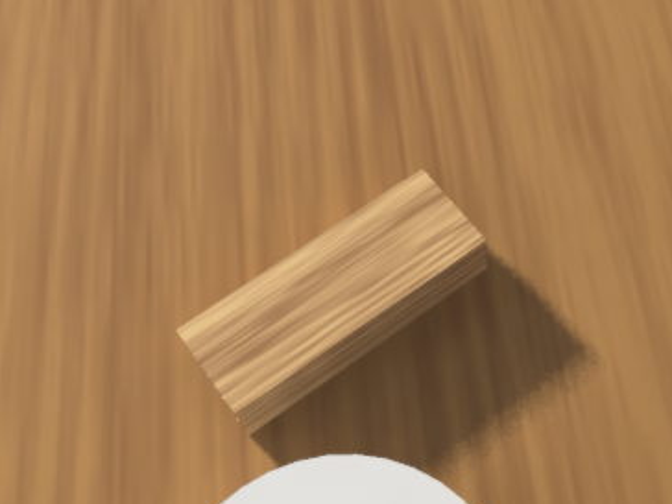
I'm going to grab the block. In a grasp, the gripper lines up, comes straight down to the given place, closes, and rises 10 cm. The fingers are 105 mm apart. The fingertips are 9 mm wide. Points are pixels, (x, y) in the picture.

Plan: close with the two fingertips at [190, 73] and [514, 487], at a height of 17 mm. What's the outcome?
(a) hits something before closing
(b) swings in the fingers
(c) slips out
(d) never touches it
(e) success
d
